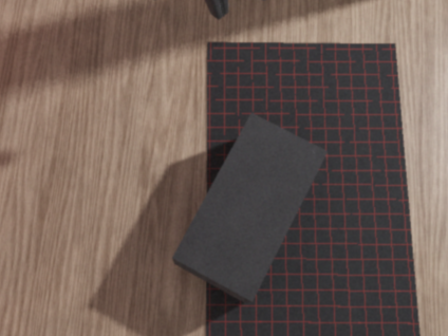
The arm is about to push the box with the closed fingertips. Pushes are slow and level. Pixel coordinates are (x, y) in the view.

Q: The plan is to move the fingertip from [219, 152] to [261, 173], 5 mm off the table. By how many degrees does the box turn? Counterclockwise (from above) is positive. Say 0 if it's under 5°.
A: -21
